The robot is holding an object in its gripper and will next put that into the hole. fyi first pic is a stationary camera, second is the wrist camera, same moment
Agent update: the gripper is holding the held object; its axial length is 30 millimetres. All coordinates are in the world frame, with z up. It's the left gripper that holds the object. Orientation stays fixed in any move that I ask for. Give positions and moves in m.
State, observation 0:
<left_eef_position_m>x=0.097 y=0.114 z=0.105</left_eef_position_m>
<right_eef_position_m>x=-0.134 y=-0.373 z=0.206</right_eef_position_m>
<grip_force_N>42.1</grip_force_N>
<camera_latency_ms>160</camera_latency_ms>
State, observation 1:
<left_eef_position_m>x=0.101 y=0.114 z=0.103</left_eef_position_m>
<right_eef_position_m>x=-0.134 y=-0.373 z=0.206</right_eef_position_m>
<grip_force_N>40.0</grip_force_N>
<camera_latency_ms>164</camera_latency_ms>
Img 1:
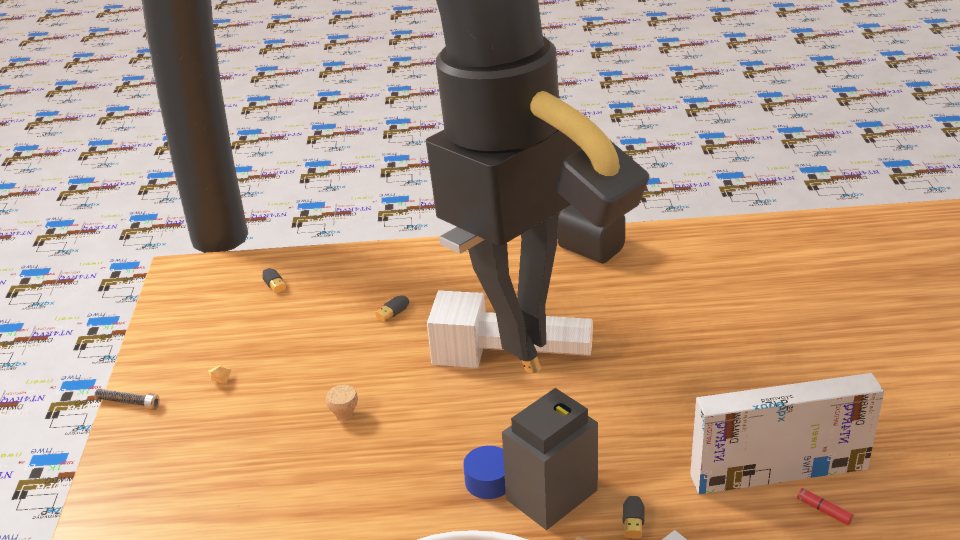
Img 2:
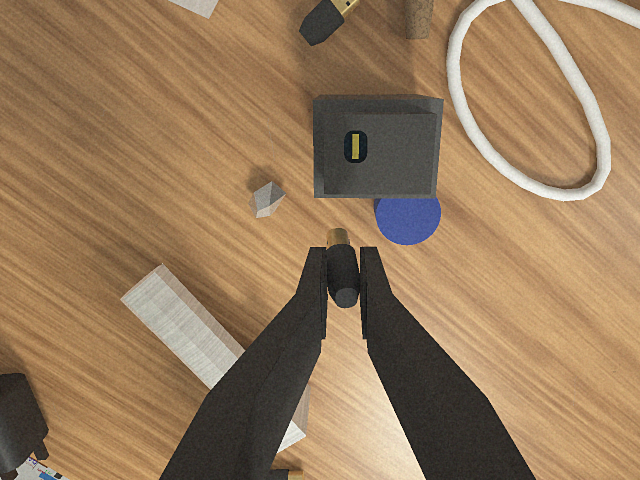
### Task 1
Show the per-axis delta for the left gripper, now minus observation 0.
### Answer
x=0.004 y=0.000 z=-0.002
